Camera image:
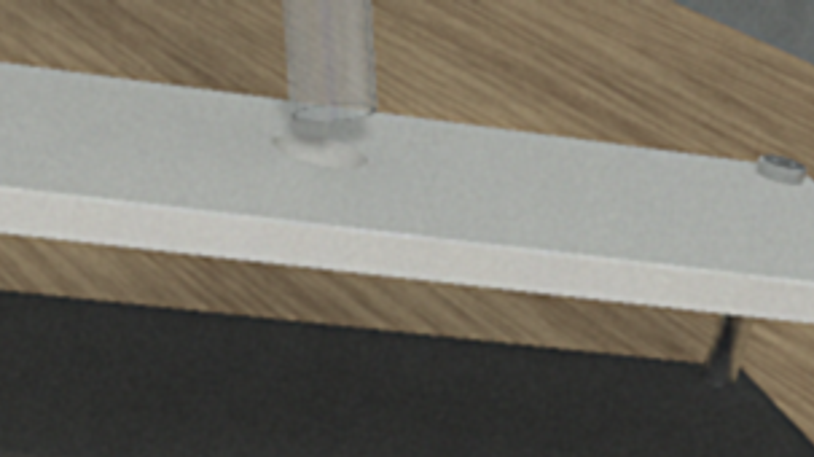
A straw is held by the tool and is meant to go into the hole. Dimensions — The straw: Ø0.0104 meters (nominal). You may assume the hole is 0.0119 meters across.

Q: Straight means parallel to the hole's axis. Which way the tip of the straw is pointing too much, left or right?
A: It points too much to the right.
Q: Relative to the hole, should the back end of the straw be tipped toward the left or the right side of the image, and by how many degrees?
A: Toward the right side, 15.8 degrees
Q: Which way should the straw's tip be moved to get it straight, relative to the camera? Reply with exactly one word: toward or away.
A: away
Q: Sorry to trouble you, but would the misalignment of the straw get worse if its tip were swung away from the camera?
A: No
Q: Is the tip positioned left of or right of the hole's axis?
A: Right
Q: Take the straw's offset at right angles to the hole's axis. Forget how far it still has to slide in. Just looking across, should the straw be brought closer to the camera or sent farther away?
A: farther away
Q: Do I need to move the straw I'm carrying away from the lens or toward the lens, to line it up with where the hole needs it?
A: I need to move it away from the lens.
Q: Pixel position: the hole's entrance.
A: (320, 151)
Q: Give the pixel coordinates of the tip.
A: (334, 112)
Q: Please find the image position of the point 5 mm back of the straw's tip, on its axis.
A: (331, 69)
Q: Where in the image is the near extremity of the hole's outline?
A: (317, 164)
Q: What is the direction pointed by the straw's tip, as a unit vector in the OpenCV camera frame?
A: [0.08, 0.90, 0.42]
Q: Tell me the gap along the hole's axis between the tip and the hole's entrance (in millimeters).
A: 5.4 mm
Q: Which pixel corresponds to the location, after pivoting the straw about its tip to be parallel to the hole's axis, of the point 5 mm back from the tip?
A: (342, 71)
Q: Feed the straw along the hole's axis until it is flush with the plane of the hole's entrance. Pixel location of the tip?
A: (324, 156)
